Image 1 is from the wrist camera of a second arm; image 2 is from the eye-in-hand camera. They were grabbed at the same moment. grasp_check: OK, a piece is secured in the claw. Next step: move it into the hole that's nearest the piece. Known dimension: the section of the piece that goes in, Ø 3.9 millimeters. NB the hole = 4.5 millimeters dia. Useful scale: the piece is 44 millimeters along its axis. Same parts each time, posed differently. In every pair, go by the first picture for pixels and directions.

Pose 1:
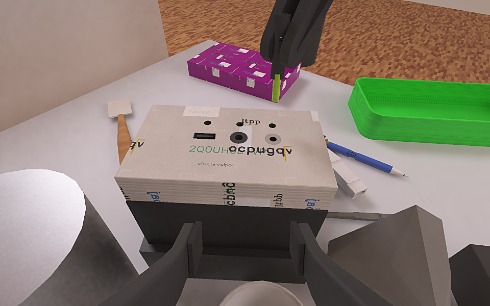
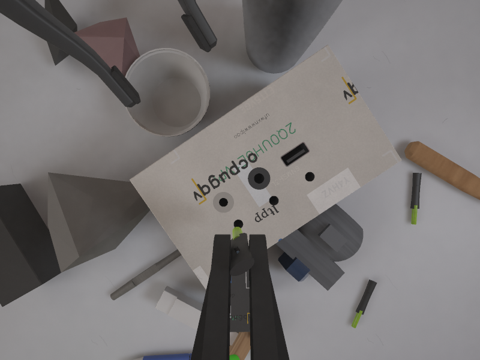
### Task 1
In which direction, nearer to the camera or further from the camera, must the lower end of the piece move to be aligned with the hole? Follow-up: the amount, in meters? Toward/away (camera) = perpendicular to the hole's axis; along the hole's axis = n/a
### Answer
0.0010 m further
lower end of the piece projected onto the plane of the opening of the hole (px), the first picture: (272, 126)
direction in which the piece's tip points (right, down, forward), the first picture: [0.02, 0.72, 0.70]

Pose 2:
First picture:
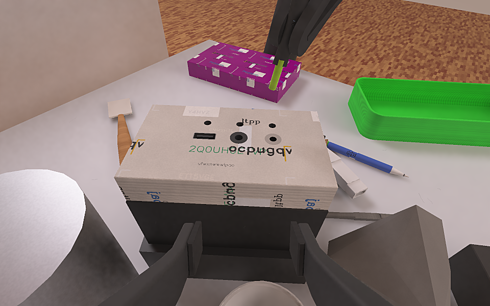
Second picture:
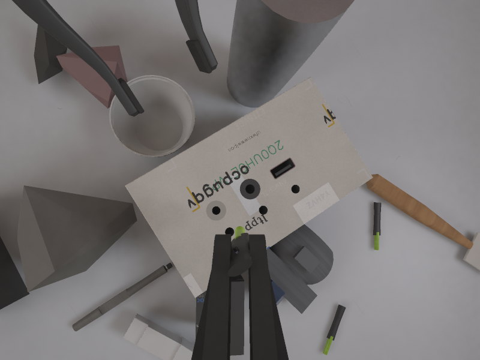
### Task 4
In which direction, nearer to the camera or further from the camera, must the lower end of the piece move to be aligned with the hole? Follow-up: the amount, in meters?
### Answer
0.0018 m further
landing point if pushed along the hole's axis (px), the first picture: (267, 127)
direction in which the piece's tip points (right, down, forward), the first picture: [-0.21, 0.72, 0.66]

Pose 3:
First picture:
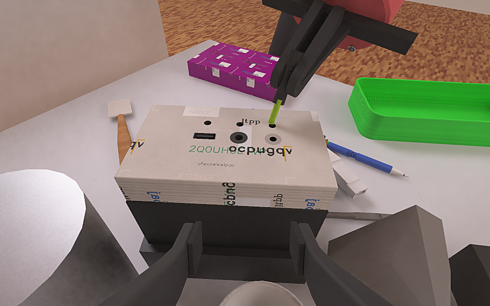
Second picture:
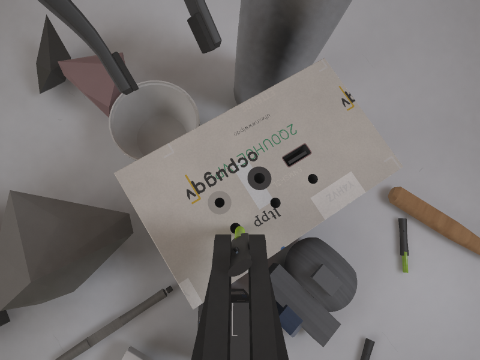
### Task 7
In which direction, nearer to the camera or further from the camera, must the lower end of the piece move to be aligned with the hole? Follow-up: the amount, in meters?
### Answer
0.0017 m nearer
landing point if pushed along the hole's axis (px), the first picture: (270, 123)
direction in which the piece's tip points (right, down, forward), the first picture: [-0.26, 0.79, 0.55]

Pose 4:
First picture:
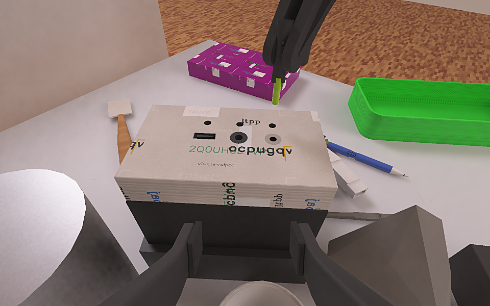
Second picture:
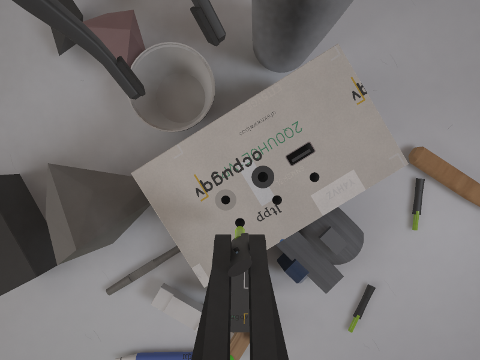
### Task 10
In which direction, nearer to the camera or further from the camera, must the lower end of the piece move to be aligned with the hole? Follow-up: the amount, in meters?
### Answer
0.0000 m
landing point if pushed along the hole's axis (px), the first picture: (272, 125)
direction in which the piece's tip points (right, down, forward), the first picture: [-0.02, 0.71, 0.71]
